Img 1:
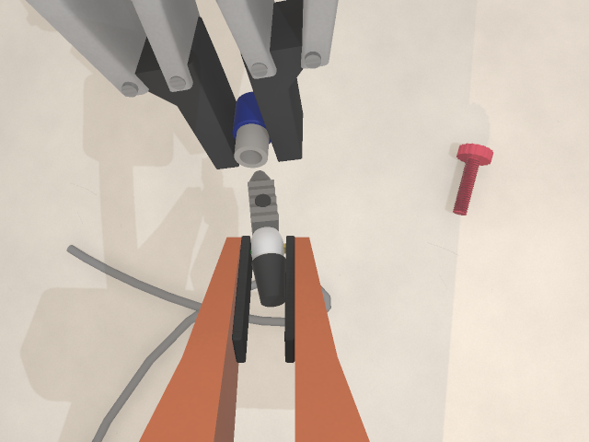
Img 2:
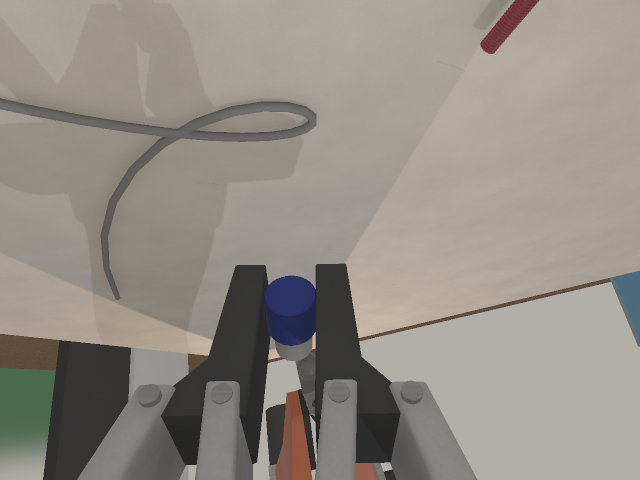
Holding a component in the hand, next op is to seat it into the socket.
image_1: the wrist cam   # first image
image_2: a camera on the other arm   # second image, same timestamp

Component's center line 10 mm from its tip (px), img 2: (310, 373)
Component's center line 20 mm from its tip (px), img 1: (264, 224)
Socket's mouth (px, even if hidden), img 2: (294, 345)

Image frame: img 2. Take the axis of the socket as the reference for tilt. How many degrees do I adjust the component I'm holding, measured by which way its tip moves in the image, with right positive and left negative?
9°

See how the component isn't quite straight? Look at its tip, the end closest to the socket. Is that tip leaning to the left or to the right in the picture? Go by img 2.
Left
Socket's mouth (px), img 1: (251, 157)
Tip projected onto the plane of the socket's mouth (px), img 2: (304, 343)
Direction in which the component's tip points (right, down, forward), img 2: [-0.16, -0.74, -0.65]
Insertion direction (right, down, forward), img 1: [0.02, -0.85, 0.53]

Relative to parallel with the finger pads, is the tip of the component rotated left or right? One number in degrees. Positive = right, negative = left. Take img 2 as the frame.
-7
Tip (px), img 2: (305, 356)
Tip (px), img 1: (259, 174)
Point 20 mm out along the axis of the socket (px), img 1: (246, 206)
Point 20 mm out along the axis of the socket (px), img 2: (296, 378)
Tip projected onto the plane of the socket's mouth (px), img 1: (260, 157)

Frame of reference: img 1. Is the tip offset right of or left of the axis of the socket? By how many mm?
3.2 mm right

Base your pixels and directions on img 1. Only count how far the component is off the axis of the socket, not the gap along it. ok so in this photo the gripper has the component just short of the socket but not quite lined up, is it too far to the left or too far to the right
too far to the right
